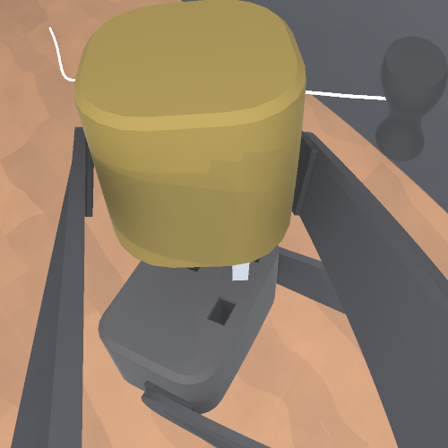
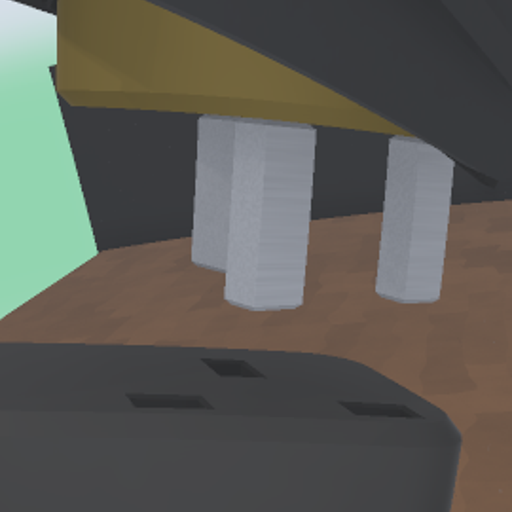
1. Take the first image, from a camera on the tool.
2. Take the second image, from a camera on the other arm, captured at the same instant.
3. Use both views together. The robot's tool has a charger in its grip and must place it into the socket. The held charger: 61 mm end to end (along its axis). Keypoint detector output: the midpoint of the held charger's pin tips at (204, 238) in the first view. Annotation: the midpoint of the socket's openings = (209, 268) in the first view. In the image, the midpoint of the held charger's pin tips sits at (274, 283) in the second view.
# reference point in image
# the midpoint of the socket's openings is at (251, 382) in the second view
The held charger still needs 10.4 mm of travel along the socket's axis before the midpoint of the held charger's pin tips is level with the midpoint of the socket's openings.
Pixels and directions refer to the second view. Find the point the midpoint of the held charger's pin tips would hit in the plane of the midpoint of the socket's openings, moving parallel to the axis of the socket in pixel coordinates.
(266, 379)
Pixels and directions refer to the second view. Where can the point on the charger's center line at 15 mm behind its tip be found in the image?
(284, 143)
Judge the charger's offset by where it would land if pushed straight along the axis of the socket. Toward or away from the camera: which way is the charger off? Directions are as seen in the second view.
Away from the camera
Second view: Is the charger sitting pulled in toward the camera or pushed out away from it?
Pushed out away from the camera, 2.9 mm.
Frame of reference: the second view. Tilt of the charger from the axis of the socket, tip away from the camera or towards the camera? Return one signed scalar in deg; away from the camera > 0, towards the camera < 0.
3
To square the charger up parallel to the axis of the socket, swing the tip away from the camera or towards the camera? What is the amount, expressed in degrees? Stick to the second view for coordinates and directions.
3° towards
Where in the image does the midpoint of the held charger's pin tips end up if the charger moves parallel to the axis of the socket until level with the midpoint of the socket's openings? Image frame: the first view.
(206, 259)
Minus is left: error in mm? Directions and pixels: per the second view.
1.7 mm
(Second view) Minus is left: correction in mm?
-1.7 mm
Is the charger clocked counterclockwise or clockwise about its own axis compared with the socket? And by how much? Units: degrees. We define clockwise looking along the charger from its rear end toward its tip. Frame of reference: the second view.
27° counterclockwise
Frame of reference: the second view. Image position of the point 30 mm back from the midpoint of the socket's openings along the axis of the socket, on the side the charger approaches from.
(267, 97)
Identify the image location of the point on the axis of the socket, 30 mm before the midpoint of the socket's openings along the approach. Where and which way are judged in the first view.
(200, 200)
